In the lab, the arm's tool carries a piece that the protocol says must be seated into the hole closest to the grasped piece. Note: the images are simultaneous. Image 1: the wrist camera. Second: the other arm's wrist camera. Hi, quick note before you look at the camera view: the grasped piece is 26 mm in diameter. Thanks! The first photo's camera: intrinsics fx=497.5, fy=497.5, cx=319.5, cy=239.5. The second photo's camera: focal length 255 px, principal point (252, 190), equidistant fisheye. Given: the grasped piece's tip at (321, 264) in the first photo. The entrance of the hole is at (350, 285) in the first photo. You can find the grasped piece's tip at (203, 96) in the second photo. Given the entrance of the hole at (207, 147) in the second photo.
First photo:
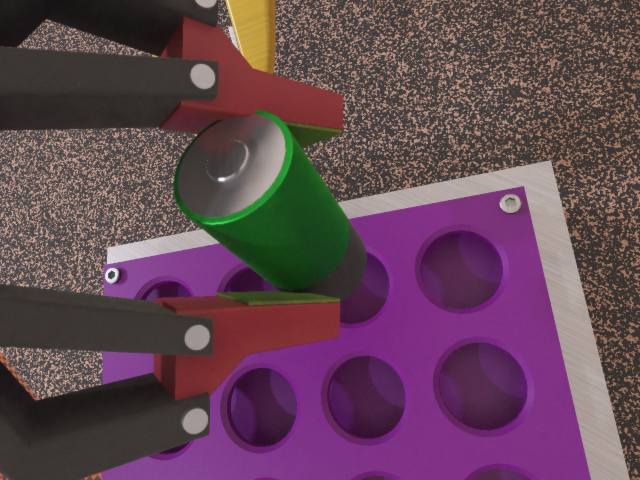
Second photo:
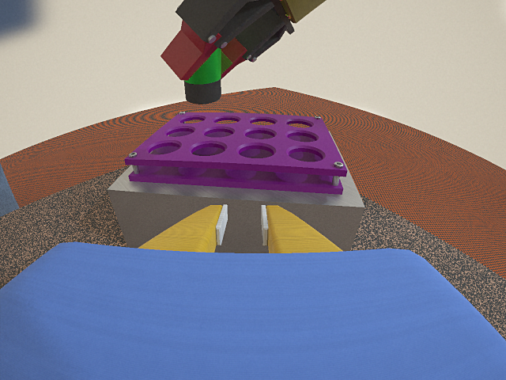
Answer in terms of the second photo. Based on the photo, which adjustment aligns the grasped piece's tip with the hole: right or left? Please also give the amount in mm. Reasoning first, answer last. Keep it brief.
Tip at (203, 96), hole at (207, 147)
Gap along the axis ≈ 40.7 mm
Pushed straight in, it lands at (206, 147)
Its miss has a component of 1.3 px left
Scale that way ≈ 1.27 px/mm
Offset = 1.3 / 1.27 = 1.0 mm
Final answer: right, 1.0 mm
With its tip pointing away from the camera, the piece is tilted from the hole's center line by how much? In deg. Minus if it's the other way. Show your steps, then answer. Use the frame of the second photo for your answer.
If it were straight, the piece would be seen about 79° from end-on
It's seen about 65° from end-on
Its tail end leans 79 - 65 = 14° closer to the camera, so its tip points farther from the camera
Final answer: 14
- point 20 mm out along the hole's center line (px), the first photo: (336, 276)
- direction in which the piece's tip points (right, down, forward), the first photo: [0.36, 0.43, 0.83]
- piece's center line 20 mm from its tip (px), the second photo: (202, 71)
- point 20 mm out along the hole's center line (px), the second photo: (206, 123)
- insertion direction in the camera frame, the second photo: [-0.01, 0.84, 0.54]
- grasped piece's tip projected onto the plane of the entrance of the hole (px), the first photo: (353, 285)
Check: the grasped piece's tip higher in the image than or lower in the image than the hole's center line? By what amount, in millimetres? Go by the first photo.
lower, 0.1 mm
